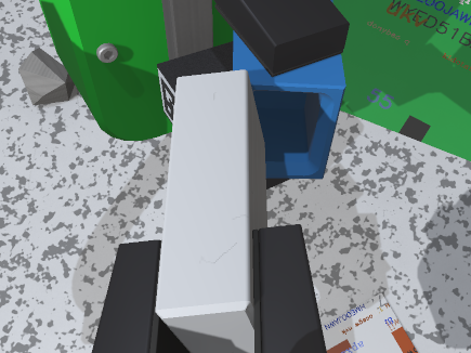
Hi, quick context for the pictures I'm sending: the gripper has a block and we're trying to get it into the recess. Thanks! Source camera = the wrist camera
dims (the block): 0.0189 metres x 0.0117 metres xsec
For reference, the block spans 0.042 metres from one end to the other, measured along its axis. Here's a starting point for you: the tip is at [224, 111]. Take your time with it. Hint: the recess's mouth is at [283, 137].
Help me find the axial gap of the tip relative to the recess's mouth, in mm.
0.2 mm

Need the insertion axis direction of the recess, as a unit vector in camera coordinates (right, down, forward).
[-0.08, -0.84, 0.53]

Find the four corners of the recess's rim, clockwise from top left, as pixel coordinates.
[252, 98], [323, 101], [309, 169], [249, 168]

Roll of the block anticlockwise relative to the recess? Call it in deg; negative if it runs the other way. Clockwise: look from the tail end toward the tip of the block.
12

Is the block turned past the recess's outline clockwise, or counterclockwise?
counterclockwise

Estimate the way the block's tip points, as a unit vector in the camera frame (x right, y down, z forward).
[-0.08, -0.84, 0.54]

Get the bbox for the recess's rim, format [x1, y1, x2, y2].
[249, 98, 323, 169]

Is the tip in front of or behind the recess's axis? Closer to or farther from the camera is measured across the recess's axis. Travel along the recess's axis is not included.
in front

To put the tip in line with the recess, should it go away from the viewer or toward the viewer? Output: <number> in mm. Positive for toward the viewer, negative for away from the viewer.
-7.3

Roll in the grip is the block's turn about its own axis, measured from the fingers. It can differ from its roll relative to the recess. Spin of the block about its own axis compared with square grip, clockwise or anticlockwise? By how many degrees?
0 degrees

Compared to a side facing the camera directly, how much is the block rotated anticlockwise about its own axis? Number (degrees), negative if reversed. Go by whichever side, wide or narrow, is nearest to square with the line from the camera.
13

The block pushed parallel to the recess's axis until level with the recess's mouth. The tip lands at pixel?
[224, 110]
